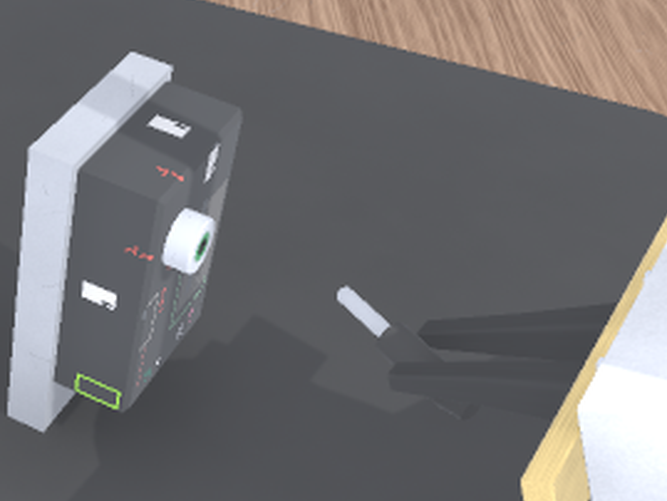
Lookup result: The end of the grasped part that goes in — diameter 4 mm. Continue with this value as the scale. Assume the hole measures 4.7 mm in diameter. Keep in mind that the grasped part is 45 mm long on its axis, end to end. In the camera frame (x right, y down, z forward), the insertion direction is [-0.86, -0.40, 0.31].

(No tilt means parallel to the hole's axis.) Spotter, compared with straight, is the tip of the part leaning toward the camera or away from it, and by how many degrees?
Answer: Away from the camera, 24°

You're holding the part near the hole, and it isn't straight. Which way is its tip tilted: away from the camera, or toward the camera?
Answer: away

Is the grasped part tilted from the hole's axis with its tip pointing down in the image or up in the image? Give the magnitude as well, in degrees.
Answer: up, 18 deg

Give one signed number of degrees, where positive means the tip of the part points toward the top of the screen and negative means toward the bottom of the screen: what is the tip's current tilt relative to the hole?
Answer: 18

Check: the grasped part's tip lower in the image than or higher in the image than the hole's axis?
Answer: higher

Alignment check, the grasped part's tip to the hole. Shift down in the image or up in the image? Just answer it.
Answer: down

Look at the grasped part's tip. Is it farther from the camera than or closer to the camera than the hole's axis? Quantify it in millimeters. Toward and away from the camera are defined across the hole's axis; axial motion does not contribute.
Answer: Unclear from this view: somewhere between 2.0 mm closer and 9.0 mm farther. I'd look again from closer, or from another side.

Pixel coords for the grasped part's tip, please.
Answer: [341, 291]

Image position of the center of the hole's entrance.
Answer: [202, 246]

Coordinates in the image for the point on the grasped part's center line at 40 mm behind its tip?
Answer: [454, 395]

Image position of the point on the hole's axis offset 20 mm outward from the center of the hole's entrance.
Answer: [276, 276]

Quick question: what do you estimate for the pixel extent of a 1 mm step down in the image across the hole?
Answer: 4.1

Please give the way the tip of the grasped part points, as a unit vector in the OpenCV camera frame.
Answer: [-0.51, -0.64, 0.58]

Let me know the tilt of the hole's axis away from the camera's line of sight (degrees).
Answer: 76 deg

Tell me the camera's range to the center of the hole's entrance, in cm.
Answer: 33.5 cm

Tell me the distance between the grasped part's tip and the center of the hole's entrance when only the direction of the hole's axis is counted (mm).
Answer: 35.3 mm

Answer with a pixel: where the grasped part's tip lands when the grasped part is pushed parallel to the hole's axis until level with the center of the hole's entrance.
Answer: [210, 239]

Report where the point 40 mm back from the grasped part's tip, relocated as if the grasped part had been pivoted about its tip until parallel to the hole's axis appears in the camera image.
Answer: [501, 355]
